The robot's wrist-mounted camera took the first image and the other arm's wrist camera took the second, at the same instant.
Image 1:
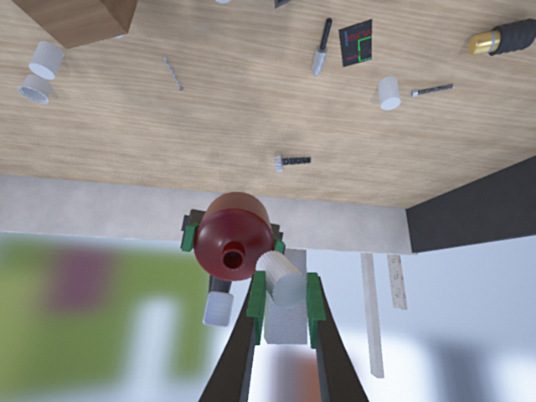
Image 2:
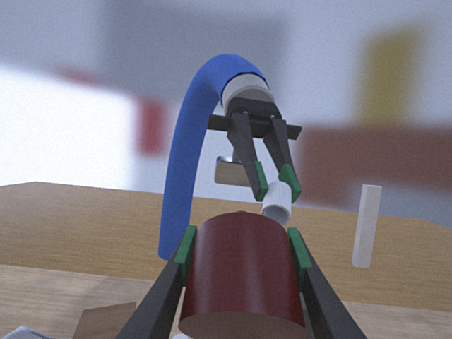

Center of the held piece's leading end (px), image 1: x=271, y=266
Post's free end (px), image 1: x=232, y=260
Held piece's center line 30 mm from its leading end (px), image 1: x=289, y=289
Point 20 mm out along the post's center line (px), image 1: x=231, y=277
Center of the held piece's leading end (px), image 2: x=275, y=215
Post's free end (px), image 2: x=241, y=217
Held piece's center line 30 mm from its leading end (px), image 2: x=278, y=192
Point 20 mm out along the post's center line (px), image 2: x=241, y=197
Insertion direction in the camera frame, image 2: [-0.06, 0.63, -0.78]
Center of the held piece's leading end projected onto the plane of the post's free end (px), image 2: x=276, y=220
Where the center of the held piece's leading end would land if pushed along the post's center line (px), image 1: x=270, y=262
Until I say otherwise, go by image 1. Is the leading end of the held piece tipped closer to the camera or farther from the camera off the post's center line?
Farther
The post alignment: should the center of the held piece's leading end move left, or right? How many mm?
Left, 25.6 mm
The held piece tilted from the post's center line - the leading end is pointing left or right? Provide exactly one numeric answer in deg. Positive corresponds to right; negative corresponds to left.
-14
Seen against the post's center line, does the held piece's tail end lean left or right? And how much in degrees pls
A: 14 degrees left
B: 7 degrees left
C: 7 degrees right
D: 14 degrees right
D
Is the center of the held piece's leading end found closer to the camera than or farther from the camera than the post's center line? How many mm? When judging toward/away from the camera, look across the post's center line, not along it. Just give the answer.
Farther, 3.6 mm
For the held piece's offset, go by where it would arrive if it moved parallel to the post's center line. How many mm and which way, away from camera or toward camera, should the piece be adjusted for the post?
3.6 mm toward the camera.
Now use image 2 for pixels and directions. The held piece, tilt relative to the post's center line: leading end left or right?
Left
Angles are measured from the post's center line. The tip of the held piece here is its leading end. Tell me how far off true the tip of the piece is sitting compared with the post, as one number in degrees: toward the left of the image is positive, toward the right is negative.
11°
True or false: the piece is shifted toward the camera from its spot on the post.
False
